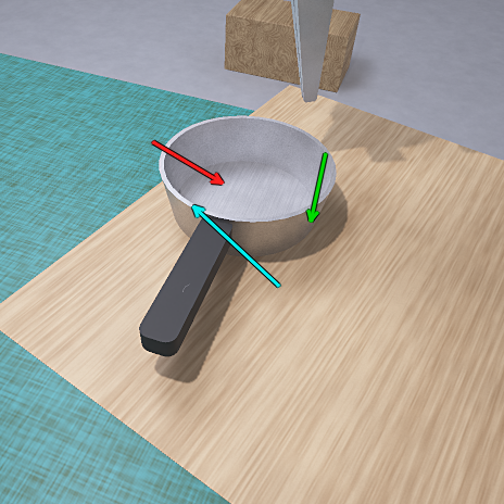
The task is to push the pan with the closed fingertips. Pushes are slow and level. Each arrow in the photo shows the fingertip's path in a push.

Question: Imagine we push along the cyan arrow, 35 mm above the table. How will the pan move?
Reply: It slides, and turns clockwise by about 25° (seen from above).
